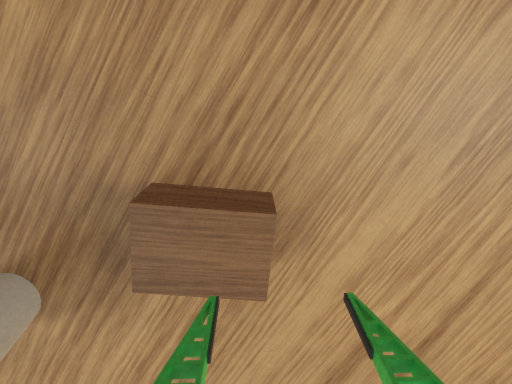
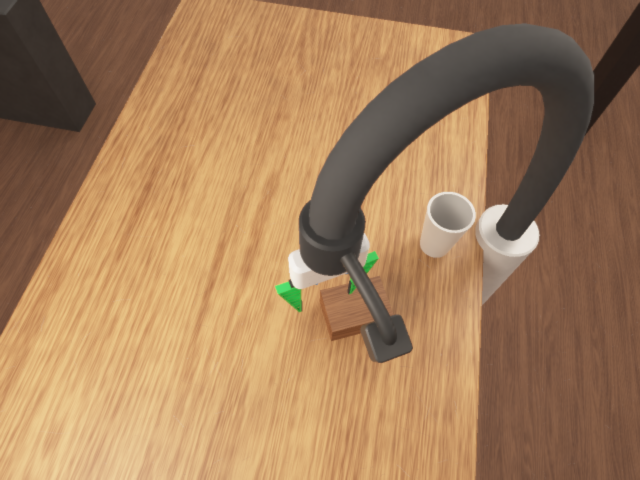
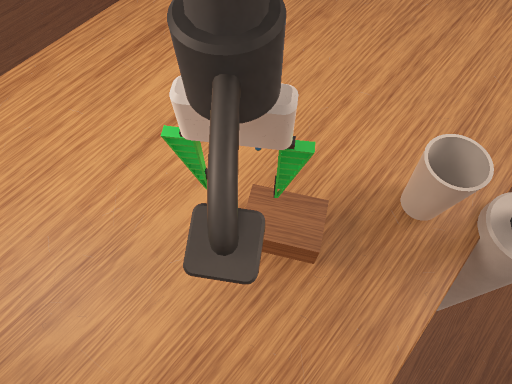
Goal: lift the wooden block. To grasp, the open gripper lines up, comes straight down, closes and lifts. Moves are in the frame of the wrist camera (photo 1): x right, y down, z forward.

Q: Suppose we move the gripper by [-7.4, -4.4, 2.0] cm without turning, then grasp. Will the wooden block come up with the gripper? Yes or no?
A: No

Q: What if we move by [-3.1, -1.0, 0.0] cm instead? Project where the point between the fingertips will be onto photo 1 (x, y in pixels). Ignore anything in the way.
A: [219, 278]

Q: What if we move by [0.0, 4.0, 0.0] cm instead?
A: [281, 379]

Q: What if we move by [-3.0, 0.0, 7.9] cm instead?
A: [232, 261]

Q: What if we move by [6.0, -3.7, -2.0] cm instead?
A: [427, 227]
